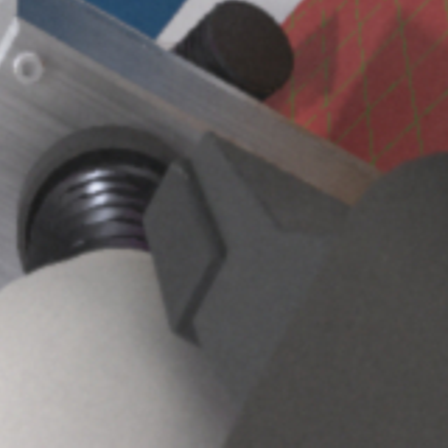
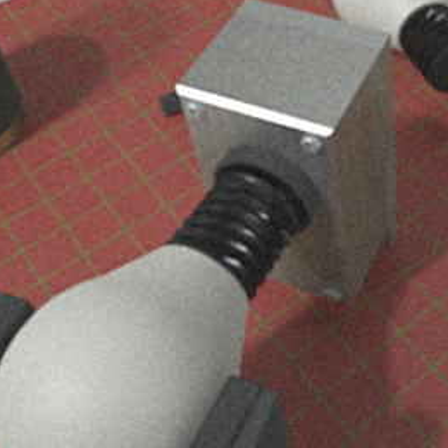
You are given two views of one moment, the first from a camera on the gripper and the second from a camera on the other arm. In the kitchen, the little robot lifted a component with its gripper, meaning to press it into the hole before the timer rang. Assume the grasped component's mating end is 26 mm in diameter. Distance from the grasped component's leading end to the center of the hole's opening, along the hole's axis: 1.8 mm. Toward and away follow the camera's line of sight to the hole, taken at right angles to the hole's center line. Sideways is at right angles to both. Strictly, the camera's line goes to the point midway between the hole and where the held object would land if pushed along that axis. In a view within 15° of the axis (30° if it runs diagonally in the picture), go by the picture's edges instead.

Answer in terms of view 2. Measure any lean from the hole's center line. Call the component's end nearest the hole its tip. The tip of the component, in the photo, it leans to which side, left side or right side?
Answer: right
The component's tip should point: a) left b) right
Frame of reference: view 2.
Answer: a
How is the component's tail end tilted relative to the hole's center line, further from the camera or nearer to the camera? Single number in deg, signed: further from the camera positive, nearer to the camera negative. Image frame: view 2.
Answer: -1.0
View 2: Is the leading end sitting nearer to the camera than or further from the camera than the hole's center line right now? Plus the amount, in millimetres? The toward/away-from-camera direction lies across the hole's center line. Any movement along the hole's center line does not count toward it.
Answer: further, 0.3 mm
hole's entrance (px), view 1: (114, 236)
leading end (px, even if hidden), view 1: (116, 243)
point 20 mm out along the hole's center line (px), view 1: (127, 312)
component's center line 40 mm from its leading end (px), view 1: (128, 437)
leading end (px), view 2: (258, 204)
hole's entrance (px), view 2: (261, 198)
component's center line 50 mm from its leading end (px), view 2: (139, 366)
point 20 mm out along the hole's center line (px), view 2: (223, 259)
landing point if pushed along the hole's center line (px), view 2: (261, 199)
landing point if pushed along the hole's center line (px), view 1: (115, 237)
